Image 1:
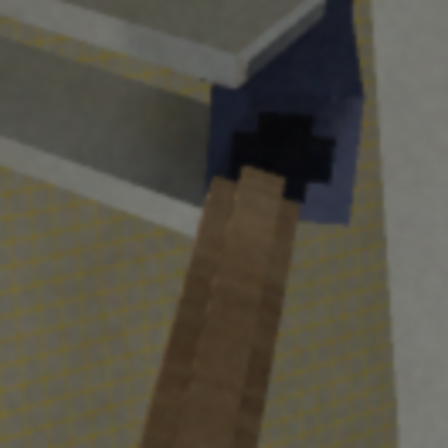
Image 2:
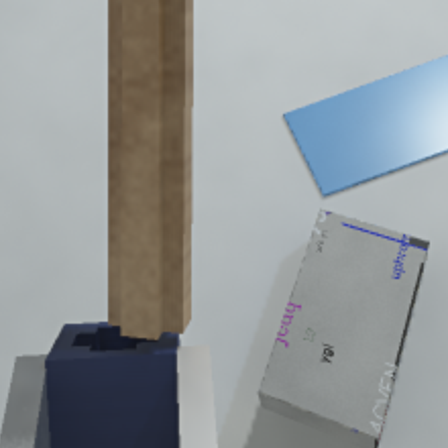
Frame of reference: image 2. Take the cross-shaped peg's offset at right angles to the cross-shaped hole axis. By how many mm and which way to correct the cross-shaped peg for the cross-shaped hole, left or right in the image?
4.7 mm left
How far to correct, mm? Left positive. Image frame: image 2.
4.7 mm
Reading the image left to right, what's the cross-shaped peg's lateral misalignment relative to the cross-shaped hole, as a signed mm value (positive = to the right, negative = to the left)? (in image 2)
+4.7 mm
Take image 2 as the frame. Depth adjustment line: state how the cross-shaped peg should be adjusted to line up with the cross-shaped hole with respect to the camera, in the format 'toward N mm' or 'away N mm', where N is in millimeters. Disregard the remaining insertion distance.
away 3.6 mm
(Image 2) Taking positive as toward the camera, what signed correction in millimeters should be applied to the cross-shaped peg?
-3.6 mm
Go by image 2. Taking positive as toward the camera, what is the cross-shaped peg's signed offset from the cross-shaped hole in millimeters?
+3.6 mm
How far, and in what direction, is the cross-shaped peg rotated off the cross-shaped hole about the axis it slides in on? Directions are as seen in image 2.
13 degrees clockwise
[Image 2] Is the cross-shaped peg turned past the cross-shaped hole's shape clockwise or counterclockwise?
clockwise
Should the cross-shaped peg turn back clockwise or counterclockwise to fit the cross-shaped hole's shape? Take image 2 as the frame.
counterclockwise
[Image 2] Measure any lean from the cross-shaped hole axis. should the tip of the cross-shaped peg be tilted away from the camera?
no
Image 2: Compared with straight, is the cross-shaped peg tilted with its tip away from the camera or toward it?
It's tilted with its tip away from the camera.
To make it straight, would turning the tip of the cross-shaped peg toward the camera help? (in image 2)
Yes
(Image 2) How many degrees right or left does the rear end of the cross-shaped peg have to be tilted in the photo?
4° left.
